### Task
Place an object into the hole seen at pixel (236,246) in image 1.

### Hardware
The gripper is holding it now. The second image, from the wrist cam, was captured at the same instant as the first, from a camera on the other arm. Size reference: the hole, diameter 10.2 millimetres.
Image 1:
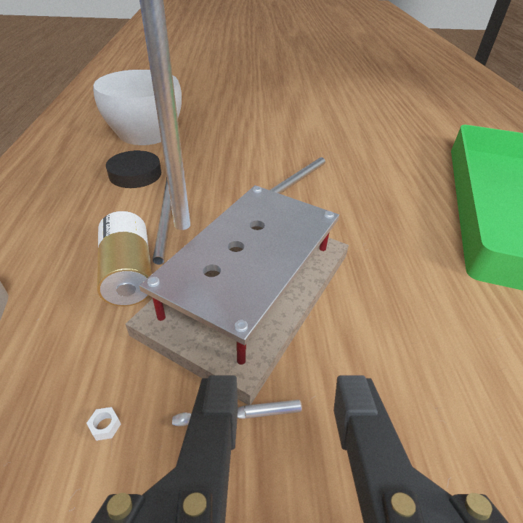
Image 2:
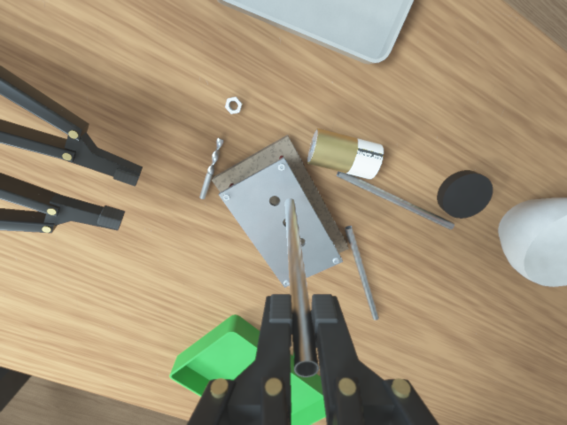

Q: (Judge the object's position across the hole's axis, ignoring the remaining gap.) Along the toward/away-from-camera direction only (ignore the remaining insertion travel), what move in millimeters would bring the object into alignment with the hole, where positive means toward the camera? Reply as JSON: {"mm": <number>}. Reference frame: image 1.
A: {"mm": -11.0}
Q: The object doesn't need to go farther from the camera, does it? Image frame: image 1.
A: Yes, it does.
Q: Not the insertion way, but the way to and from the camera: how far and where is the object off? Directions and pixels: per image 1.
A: 11.0 mm too close to the camera
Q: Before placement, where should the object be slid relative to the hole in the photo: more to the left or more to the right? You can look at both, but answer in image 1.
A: It should be slid more to the right.
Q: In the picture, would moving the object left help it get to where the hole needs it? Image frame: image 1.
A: No
